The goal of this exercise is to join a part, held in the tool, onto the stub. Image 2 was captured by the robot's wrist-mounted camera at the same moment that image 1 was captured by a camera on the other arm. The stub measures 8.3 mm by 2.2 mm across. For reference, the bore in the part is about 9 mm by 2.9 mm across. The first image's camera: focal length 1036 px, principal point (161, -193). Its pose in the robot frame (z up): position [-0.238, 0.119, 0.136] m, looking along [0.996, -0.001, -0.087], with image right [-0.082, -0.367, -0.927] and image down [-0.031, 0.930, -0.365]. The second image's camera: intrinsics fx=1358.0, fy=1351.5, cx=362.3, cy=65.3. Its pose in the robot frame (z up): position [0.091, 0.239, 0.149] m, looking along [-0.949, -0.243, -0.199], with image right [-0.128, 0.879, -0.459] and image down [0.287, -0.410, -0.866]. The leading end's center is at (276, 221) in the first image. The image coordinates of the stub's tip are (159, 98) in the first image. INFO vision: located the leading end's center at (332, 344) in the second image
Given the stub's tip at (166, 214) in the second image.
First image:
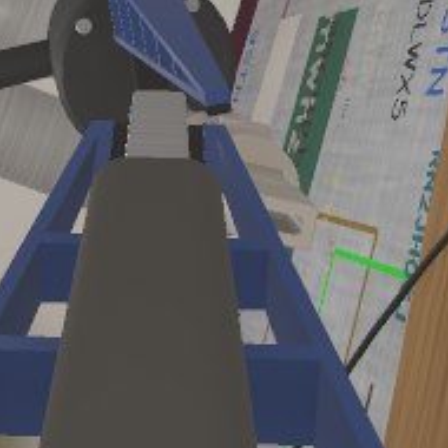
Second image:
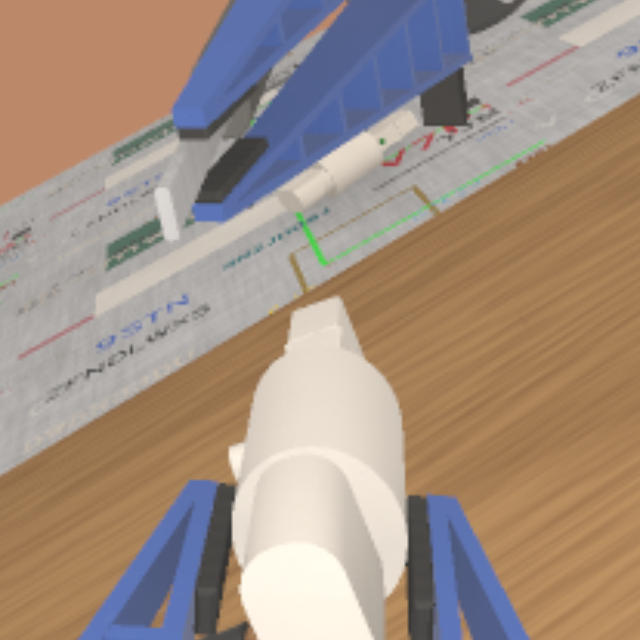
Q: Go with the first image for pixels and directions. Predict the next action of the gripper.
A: Tilt the part's tail end 9° right and 4° toward the camera, pivoting on its leading end. Roll it 12° clockwise, as seen from its tail end. Move the part 15.7 mm left and 23.9 mm toward the camera. Then slide it straight on.
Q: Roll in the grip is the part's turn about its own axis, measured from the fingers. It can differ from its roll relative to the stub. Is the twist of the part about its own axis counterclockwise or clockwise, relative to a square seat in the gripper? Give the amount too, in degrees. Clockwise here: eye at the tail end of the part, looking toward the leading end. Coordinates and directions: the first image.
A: Counterclockwise, 24°
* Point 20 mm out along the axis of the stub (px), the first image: (160, 66)
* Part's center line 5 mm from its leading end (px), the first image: (269, 212)
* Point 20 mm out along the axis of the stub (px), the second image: (131, 289)
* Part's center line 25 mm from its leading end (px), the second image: (326, 431)
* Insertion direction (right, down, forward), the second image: [0.08, -0.37, 0.93]
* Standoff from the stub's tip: 5.4 mm
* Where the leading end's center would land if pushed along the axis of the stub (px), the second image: (336, 323)
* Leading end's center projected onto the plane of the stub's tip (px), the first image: (280, 235)
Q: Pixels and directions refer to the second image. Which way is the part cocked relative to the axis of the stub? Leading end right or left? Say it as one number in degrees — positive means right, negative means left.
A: -2
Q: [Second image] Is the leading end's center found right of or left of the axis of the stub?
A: Right
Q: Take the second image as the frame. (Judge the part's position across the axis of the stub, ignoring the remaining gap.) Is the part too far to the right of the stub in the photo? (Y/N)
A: Y
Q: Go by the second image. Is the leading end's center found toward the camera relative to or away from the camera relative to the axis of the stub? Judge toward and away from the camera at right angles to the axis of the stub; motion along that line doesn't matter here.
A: Away
